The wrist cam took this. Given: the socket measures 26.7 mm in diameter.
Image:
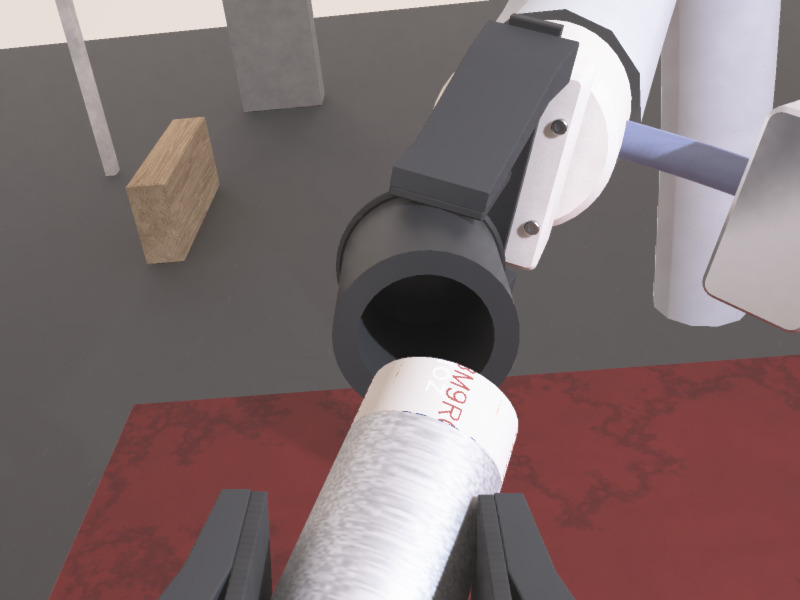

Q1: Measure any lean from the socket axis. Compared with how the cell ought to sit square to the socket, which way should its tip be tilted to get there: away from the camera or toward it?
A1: Away from the camera
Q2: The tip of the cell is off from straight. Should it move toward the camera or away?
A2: away
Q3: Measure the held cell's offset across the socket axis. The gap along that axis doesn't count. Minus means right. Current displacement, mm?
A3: -2.1 mm
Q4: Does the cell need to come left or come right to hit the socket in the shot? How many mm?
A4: Left, 2.1 mm
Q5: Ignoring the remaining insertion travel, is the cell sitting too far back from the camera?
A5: Yes.
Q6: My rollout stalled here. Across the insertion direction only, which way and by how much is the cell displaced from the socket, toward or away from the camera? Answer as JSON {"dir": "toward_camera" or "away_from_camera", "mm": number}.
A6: {"dir": "away_from_camera", "mm": 1.8}
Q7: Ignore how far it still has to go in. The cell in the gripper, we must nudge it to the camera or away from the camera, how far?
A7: To the camera, 1.8 mm.
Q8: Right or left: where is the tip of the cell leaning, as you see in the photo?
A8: right
